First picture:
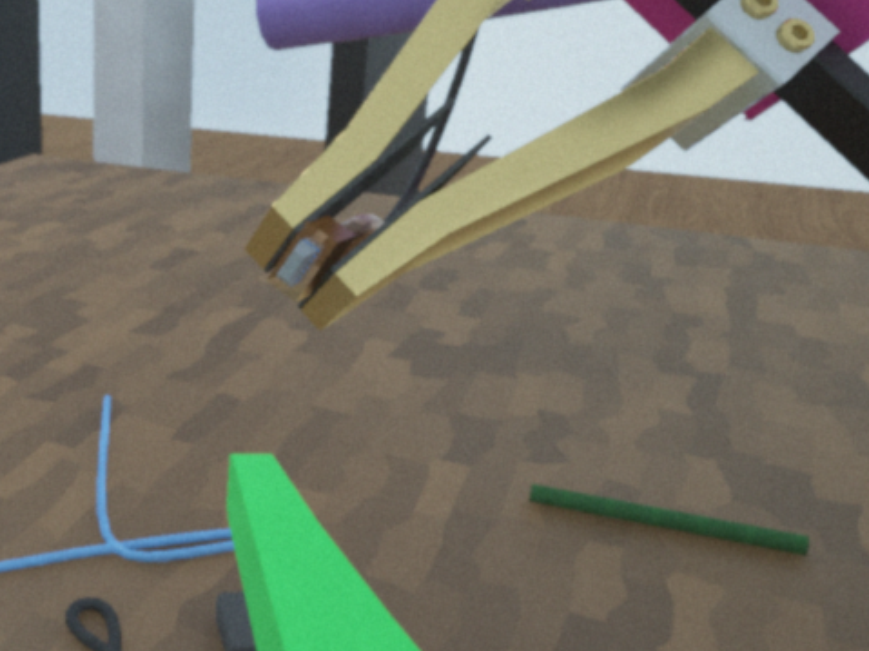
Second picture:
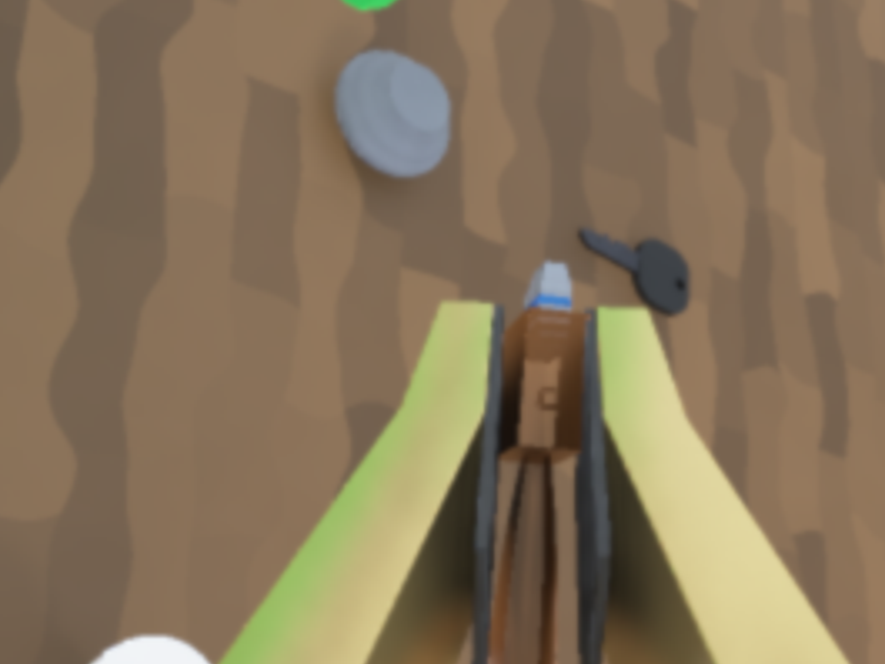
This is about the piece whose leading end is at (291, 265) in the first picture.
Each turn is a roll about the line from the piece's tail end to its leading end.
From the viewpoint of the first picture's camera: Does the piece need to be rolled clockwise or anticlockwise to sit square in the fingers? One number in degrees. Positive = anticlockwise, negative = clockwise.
-12

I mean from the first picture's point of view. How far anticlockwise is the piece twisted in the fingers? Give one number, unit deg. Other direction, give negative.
12

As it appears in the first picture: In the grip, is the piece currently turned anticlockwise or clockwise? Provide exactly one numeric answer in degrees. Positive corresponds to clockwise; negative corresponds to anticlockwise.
-12
